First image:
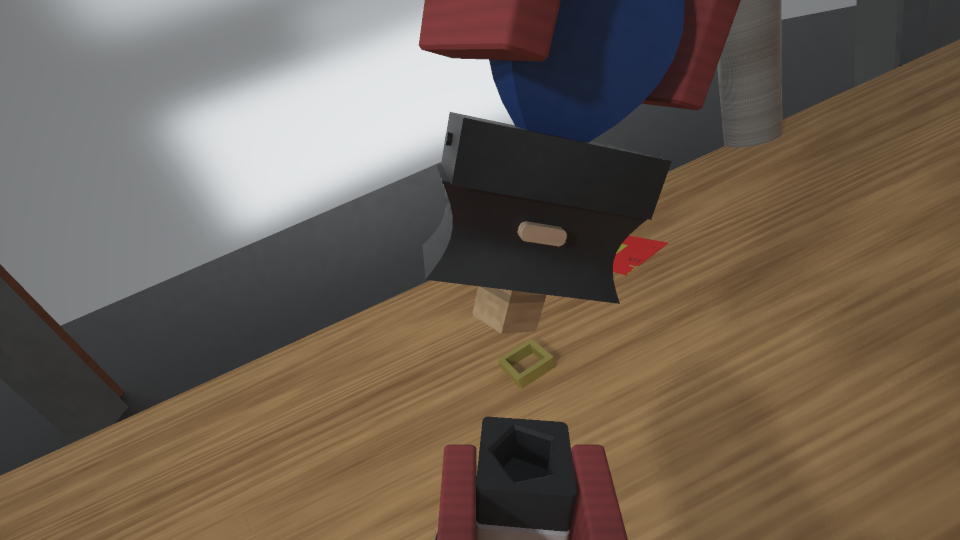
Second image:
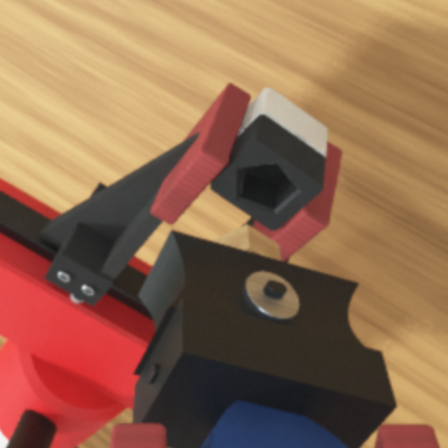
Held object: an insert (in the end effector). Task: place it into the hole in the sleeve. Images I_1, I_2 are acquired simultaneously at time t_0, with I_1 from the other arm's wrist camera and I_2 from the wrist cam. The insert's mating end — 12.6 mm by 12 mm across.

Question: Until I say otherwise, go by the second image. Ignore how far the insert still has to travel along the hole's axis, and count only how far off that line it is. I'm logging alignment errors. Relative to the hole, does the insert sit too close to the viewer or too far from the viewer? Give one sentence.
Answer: It sits too close to the viewer.
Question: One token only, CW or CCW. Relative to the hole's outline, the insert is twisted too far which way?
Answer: CCW
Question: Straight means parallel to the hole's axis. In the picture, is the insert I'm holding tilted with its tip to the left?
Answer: Yes
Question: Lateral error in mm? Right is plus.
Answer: -1.9 mm
